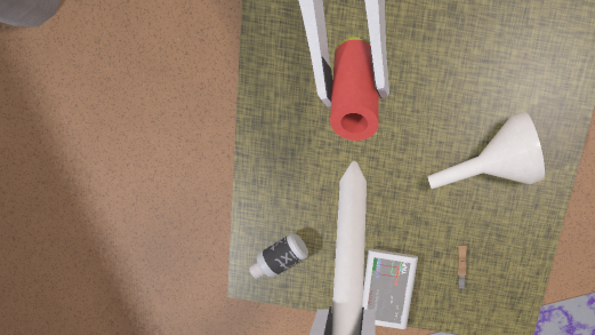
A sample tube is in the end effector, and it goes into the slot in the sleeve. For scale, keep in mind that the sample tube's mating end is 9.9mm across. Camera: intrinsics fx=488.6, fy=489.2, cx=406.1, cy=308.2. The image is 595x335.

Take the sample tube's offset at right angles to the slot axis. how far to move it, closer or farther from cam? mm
farther, 7 mm

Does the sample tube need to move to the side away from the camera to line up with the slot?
Yes

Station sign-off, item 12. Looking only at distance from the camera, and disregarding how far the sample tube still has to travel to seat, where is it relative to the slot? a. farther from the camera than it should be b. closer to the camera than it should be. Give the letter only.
b
